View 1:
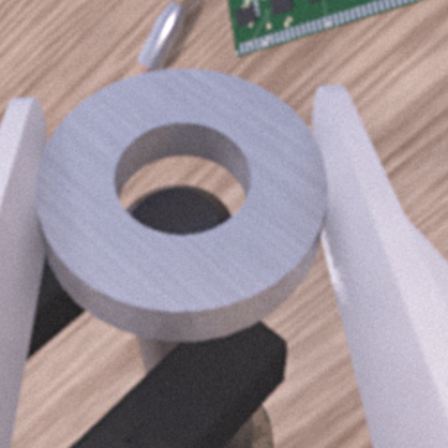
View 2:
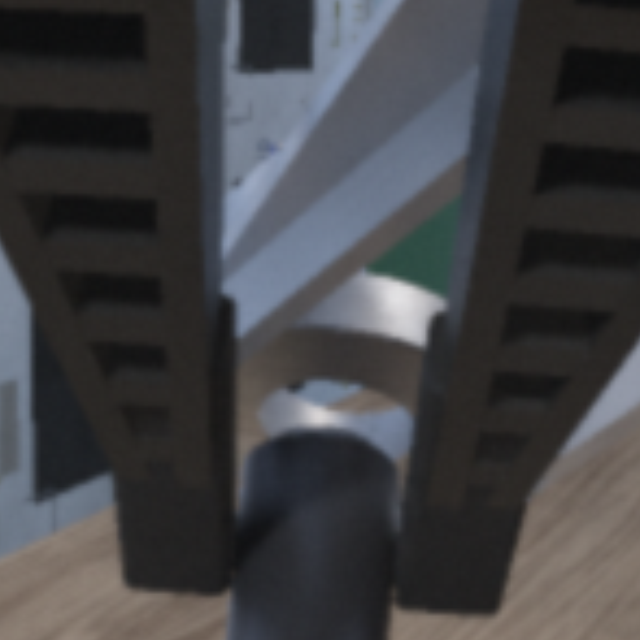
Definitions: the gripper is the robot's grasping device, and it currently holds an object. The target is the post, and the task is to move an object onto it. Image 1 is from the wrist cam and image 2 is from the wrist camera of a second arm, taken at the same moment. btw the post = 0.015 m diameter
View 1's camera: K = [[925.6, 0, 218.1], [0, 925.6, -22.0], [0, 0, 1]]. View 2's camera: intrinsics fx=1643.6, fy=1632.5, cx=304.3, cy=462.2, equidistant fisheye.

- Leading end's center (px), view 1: (182, 209)
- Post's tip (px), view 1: (173, 225)
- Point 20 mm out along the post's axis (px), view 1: (155, 117)
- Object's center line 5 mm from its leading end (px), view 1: (182, 183)
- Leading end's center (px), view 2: (337, 425)
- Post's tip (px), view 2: (322, 453)
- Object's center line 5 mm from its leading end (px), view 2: (344, 384)
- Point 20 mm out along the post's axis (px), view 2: (335, 283)
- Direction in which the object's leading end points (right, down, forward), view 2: [-0.15, 0.85, -0.51]
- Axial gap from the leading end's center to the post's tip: 3.7 mm
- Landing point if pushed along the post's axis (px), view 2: (335, 458)
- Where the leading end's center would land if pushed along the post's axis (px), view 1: (185, 227)
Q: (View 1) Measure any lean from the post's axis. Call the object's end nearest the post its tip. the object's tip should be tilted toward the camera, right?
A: yes
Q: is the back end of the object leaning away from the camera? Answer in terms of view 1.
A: no
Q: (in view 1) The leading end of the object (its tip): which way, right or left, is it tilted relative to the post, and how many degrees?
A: Left, 5°
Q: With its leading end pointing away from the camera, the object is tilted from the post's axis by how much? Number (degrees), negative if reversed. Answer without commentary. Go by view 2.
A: -3
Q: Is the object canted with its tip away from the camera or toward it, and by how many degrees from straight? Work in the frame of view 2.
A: Tip toward the camera, 3°
